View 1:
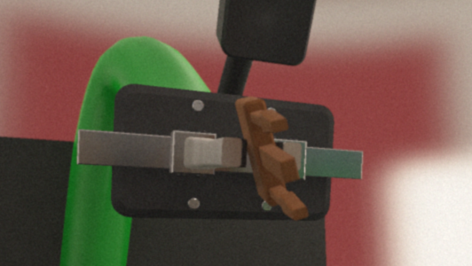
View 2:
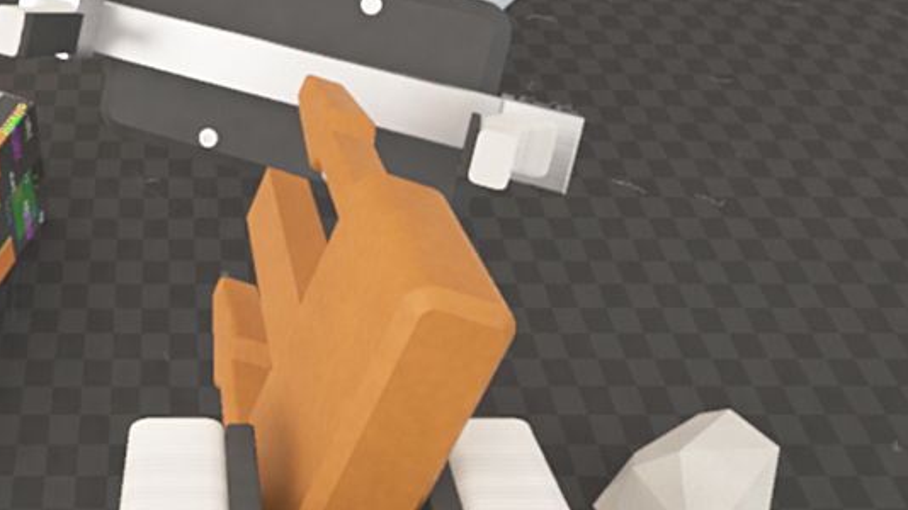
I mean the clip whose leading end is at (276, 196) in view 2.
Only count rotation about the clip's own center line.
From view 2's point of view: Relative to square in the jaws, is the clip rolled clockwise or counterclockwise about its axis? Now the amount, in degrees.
Clockwise, 19 degrees
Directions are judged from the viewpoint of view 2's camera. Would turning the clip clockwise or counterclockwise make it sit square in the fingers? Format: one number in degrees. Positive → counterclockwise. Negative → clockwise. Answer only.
19
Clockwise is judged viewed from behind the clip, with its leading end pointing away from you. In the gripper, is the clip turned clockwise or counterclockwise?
Clockwise
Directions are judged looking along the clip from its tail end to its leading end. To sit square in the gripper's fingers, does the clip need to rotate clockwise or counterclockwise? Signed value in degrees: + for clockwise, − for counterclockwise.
-19
